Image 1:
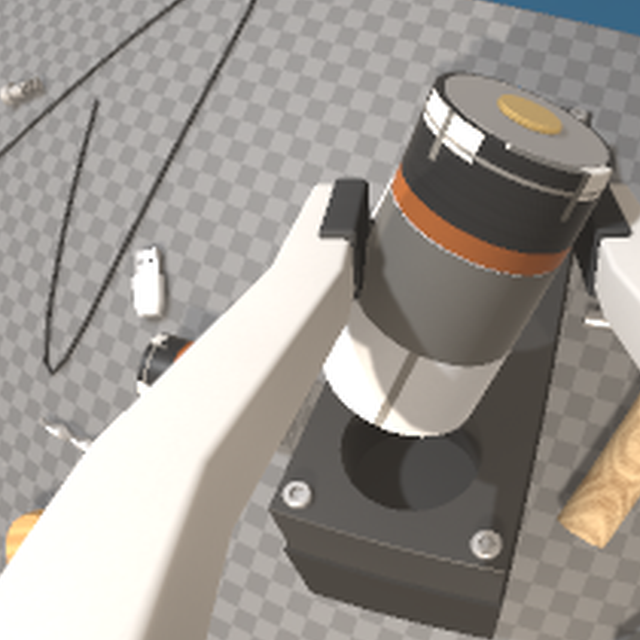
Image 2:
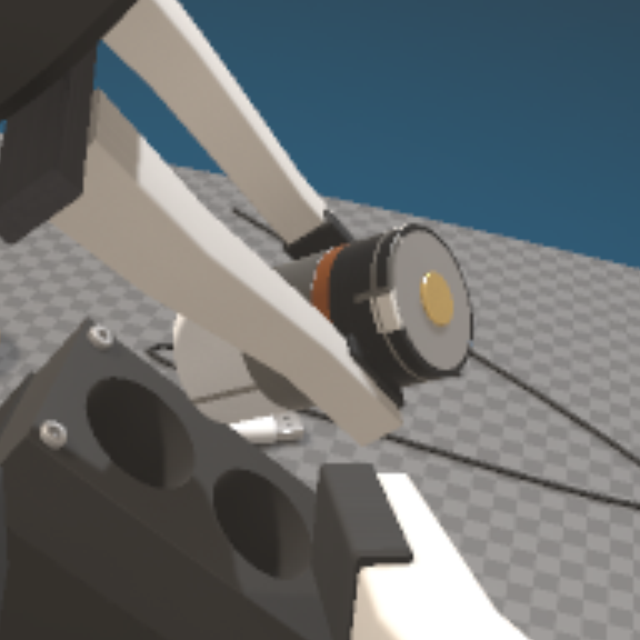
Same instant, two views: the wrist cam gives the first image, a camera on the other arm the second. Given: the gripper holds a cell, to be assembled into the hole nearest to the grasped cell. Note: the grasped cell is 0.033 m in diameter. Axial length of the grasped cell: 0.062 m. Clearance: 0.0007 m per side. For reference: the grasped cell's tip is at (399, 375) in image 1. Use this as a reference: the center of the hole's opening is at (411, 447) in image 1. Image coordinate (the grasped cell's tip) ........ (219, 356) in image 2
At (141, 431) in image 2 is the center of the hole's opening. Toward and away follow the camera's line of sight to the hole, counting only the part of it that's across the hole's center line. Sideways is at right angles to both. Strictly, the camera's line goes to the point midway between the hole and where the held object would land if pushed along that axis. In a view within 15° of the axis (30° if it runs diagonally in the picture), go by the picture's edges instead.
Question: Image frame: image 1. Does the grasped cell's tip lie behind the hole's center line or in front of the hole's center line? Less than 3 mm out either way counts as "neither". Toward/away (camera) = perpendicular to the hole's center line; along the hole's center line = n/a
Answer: neither
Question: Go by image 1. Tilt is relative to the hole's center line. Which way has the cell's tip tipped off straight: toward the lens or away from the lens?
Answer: Toward the lens, by 10°.
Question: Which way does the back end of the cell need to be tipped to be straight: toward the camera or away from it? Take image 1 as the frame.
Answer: The back end needs to be tipped toward the camera.
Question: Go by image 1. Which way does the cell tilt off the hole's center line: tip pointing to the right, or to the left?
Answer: Left
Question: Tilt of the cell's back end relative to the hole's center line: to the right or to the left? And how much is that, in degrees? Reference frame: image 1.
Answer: Right, 23°
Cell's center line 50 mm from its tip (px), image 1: (501, 173)
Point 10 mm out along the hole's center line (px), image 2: (165, 409)
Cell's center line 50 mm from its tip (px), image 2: (391, 311)
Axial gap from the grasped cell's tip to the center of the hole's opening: 31 mm
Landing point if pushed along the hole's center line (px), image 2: (144, 429)
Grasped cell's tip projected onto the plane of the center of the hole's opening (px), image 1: (406, 444)
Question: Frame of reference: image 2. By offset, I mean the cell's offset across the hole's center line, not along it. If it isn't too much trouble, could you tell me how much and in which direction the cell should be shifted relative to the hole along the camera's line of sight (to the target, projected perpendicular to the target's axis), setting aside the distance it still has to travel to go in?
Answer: 1 mm toward the camera
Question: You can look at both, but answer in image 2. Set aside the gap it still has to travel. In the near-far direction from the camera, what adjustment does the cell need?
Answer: Move it nearer the camera.
